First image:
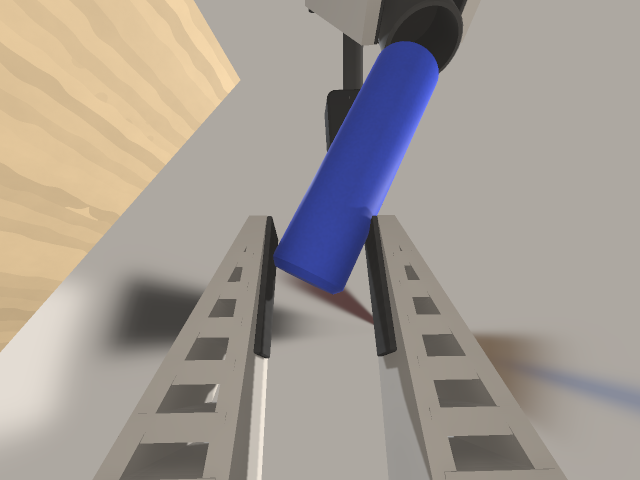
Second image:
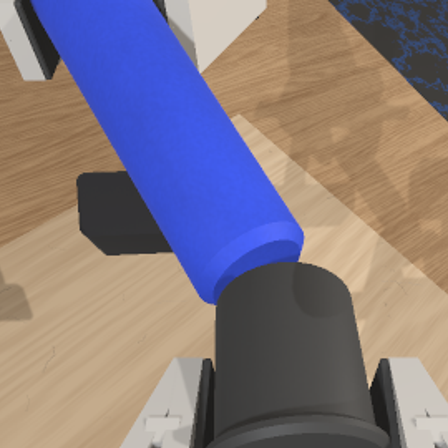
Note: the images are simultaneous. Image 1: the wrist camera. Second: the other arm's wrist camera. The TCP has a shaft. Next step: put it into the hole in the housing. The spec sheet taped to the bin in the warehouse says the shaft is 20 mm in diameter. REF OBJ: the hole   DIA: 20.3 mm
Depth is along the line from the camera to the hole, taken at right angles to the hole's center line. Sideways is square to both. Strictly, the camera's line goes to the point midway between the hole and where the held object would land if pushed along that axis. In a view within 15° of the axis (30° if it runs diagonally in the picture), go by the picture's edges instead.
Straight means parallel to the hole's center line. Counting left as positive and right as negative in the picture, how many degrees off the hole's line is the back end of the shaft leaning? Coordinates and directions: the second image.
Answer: 26°
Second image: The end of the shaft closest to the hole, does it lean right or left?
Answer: It leans right.
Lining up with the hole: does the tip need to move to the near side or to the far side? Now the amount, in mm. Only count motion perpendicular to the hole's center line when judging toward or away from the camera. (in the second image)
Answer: far side, 4.3 mm
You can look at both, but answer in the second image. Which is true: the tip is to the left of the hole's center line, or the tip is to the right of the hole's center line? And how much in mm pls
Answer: left, 4.0 mm
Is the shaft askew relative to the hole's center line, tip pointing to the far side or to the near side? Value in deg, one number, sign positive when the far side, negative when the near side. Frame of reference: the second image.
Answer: 17
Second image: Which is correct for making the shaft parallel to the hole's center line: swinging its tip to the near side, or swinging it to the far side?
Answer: near side
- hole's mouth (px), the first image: [422, 48]
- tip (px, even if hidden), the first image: [407, 70]
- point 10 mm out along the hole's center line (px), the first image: [429, 65]
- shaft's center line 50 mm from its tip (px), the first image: [340, 207]
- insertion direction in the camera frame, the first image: [-0.02, -0.88, 0.48]
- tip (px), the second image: [257, 275]
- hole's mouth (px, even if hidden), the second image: [284, 311]
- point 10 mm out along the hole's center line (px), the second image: [280, 269]
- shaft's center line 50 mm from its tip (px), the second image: [125, 61]
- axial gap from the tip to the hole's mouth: 4.4 mm
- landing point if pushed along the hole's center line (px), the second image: [258, 295]
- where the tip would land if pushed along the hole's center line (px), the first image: [404, 62]
